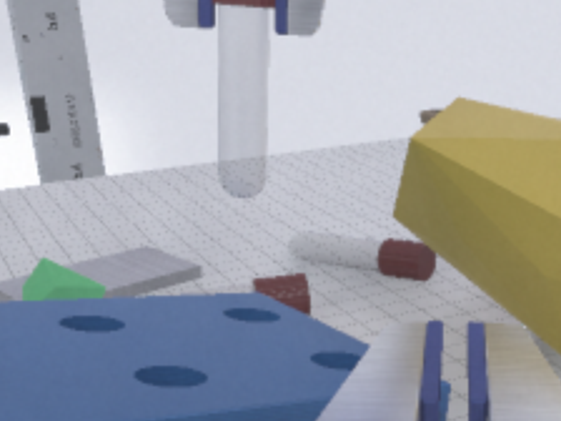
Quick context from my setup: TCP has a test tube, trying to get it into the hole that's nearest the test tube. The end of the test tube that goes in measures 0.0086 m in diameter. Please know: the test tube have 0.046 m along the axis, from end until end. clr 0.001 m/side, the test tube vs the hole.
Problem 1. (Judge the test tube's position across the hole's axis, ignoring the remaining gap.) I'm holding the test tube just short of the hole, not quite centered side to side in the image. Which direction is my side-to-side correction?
Rightward.
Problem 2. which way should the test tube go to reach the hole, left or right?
right
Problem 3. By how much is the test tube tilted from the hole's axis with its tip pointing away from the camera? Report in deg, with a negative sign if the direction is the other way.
1.3
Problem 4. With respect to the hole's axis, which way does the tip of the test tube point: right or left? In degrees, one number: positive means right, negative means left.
3.8
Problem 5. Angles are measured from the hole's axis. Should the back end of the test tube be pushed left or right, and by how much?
Right, 3.8°
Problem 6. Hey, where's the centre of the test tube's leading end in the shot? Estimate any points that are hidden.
(242, 197)
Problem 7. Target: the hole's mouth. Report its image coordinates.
(252, 315)
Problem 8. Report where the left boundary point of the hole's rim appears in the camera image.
(223, 312)
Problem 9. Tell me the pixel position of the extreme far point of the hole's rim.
(252, 308)
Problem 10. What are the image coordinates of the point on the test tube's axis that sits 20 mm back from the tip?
(243, 84)
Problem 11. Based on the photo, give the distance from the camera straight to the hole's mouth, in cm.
20.0 cm
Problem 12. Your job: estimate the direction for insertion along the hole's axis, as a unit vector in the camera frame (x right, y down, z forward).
[-0.13, 0.96, 0.25]
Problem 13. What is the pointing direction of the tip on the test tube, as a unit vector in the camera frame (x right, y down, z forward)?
[-0.07, 0.96, 0.28]
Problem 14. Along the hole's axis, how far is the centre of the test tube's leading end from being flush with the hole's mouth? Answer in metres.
0.022 m
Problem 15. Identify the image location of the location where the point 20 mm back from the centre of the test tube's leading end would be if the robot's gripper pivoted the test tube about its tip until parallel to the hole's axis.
(251, 84)
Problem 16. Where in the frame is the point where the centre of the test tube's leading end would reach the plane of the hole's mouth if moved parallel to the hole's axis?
(233, 316)
